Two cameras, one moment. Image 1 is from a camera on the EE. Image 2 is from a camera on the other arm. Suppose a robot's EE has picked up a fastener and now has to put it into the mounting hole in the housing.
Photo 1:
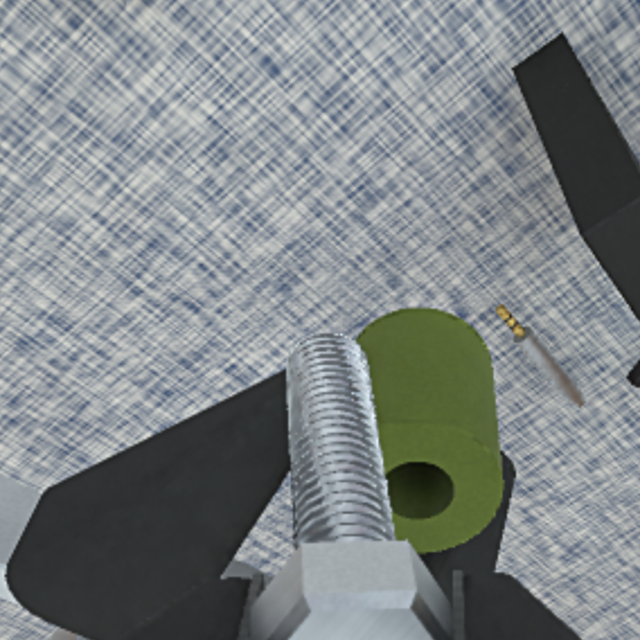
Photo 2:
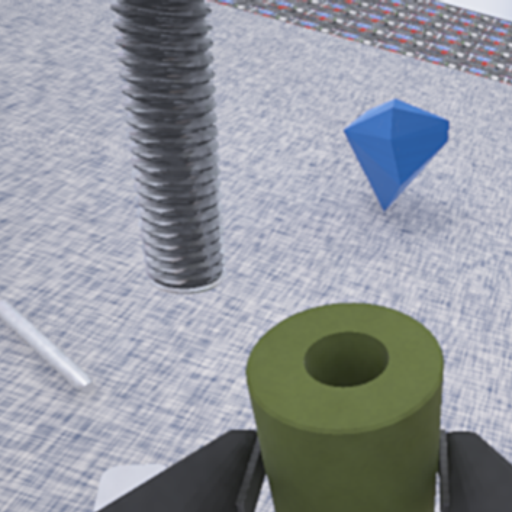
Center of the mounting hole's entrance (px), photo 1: (417, 491)
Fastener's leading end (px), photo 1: (327, 364)
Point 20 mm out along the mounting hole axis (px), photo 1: (415, 591)
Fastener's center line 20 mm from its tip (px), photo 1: (336, 461)
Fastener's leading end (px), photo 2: (186, 276)
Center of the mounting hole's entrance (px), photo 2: (346, 358)
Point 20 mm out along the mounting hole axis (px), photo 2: (336, 212)
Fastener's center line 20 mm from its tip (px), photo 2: (172, 125)
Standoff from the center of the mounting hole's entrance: 3 mm
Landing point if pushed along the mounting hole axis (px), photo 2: (192, 297)
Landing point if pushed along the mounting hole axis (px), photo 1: (329, 350)
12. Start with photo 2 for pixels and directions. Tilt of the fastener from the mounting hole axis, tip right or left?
Left
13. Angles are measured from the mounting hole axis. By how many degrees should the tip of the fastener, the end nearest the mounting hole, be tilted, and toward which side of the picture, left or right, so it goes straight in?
7.5° to the right
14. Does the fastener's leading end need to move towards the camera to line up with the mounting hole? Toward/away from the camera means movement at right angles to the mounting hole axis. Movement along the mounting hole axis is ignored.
Yes
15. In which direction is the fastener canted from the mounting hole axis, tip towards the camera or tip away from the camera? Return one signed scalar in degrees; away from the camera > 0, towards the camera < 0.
-2.6
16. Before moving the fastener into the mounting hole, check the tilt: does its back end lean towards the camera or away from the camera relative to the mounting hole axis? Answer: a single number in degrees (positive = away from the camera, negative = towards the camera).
2.6
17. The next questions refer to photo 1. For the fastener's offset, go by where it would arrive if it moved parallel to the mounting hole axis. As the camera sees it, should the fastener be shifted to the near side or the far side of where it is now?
the far side
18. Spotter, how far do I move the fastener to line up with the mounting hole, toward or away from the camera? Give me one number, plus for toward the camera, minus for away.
-21 mm
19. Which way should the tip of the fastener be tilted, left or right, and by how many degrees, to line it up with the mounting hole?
Right, 7.9 degrees
